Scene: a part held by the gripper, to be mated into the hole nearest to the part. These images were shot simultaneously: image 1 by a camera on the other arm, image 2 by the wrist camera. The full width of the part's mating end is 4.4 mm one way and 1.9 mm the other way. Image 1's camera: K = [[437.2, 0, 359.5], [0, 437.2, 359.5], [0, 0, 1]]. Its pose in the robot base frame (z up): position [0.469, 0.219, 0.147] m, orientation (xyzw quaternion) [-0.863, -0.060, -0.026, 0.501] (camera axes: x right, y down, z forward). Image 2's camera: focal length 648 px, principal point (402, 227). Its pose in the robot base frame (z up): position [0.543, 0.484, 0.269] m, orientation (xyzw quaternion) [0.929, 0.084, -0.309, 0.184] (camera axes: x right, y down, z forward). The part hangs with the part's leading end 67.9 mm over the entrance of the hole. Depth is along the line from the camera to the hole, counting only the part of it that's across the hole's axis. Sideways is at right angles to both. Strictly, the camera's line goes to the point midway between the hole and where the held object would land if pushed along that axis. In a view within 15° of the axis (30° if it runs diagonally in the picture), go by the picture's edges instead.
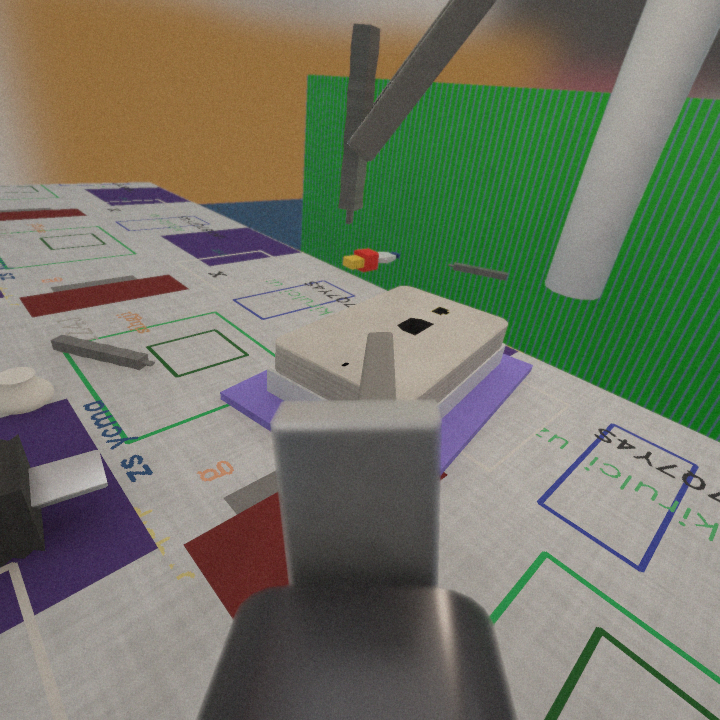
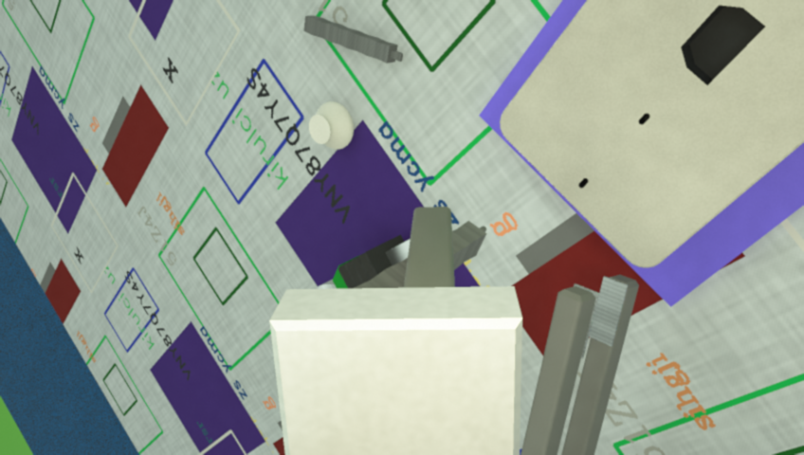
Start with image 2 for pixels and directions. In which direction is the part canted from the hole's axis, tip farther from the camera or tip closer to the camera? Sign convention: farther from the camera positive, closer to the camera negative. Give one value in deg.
-1
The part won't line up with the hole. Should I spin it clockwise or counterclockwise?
Spin it 13° clockwise.
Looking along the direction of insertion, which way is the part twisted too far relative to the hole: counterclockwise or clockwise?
counterclockwise
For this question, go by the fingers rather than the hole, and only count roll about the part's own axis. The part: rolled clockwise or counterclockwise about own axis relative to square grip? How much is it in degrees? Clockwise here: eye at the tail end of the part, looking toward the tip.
26 deg clockwise
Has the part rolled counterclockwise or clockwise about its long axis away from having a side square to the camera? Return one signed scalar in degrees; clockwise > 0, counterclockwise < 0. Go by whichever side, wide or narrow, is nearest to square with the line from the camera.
-27
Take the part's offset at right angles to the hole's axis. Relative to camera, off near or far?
Far
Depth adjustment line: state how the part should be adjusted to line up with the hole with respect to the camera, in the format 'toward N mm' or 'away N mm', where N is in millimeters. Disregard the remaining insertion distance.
toward 3 mm
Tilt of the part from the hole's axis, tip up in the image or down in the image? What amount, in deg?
1 deg up
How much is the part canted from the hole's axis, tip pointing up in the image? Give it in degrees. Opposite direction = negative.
1
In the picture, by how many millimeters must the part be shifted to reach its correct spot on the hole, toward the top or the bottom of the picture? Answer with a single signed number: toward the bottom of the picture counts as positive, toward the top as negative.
+3 mm
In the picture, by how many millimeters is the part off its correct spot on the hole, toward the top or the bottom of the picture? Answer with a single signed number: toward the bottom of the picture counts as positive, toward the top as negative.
-3 mm
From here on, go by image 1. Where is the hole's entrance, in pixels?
(345, 364)
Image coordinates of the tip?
(349, 222)
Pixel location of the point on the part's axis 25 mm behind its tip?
(355, 157)
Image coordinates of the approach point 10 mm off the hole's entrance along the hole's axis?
(347, 346)
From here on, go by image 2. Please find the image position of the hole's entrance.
(583, 183)
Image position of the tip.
(482, 231)
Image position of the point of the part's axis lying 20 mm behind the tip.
(446, 254)
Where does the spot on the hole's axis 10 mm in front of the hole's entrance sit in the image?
(572, 189)
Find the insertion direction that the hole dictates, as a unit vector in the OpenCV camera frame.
[0.61, -0.29, 0.74]
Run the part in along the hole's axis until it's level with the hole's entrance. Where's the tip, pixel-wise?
(572, 180)
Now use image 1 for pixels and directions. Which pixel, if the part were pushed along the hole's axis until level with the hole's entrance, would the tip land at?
(336, 363)
